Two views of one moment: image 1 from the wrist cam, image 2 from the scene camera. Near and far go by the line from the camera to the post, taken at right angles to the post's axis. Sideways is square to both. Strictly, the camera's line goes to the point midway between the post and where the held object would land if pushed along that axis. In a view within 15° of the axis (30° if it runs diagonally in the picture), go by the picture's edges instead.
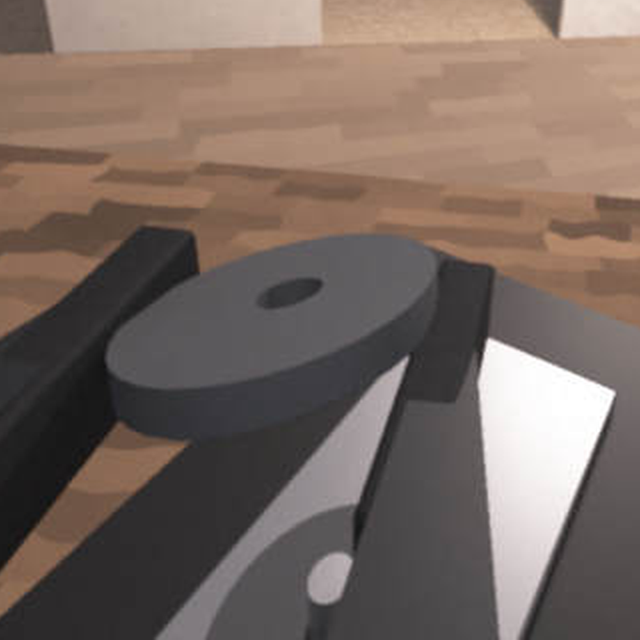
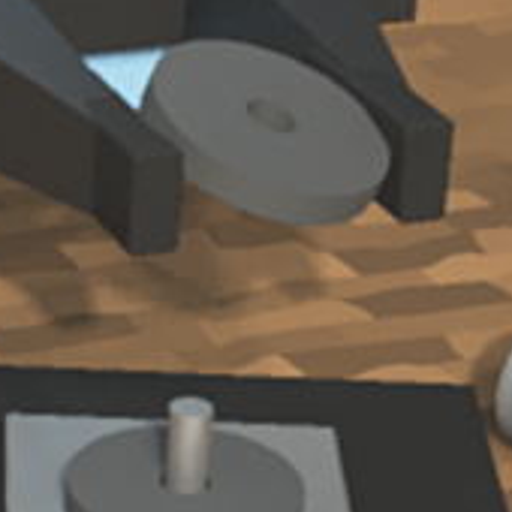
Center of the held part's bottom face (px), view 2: [256, 147]
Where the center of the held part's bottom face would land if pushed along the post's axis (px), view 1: [304, 550]
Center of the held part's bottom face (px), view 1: [295, 334]
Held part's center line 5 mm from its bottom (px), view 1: [290, 296]
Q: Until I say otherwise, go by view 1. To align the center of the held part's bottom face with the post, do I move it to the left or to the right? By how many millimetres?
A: 3.5 mm right
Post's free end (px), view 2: [191, 407]
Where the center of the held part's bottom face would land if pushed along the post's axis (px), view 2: [232, 412]
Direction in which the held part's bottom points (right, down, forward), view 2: [-0.31, 0.75, 0.58]
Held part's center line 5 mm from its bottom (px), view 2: [269, 119]
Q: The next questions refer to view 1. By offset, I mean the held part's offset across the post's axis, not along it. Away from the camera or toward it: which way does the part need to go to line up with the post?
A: toward
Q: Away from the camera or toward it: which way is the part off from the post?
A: away
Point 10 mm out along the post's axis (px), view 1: [330, 532]
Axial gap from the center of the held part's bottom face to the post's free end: 42.4 mm
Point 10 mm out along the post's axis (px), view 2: [196, 347]
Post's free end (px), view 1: [331, 577]
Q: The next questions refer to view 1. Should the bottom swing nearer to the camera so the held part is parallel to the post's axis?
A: No
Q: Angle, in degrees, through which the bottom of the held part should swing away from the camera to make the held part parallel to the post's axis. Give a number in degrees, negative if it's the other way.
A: 19
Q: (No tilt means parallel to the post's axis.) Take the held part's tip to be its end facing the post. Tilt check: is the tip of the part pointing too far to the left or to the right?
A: right
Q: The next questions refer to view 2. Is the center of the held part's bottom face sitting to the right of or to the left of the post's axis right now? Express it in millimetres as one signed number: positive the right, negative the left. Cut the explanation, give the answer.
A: 6.0
